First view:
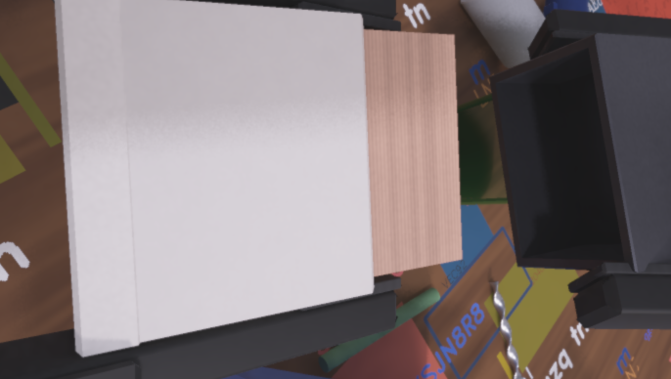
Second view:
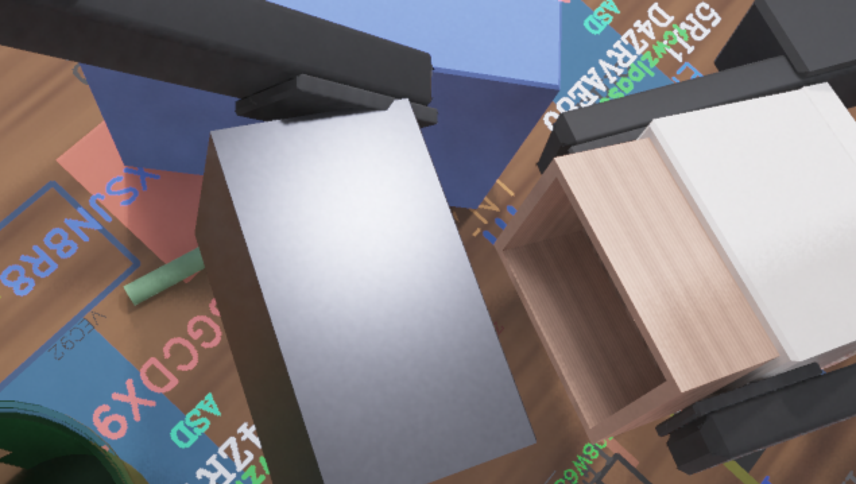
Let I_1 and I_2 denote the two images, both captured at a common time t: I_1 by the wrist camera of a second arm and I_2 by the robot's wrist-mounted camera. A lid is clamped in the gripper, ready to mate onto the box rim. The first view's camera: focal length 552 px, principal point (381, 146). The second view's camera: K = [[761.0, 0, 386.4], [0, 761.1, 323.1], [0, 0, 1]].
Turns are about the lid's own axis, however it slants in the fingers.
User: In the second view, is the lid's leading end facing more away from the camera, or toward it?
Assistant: away
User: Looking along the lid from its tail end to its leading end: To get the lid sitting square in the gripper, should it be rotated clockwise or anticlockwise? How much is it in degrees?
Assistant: 17° clockwise
